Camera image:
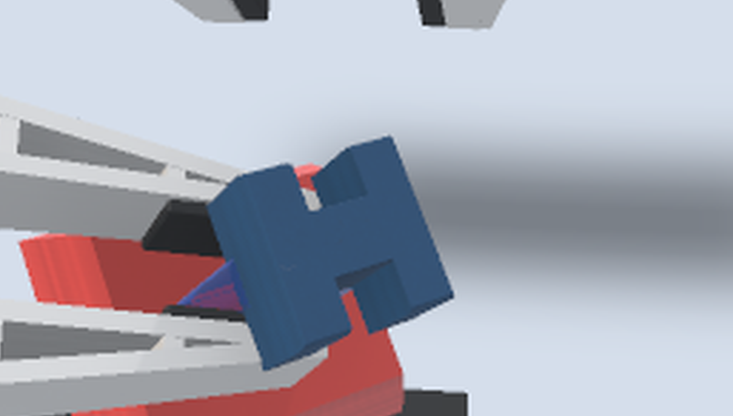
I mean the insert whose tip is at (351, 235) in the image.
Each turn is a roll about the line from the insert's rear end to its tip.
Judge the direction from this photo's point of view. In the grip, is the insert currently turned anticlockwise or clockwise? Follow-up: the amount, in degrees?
Anticlockwise, 22°
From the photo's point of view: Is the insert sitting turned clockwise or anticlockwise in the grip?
Anticlockwise
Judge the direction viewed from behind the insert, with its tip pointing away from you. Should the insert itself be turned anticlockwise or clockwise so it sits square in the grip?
Anticlockwise
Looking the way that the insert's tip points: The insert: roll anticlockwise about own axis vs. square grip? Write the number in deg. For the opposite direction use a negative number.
-22
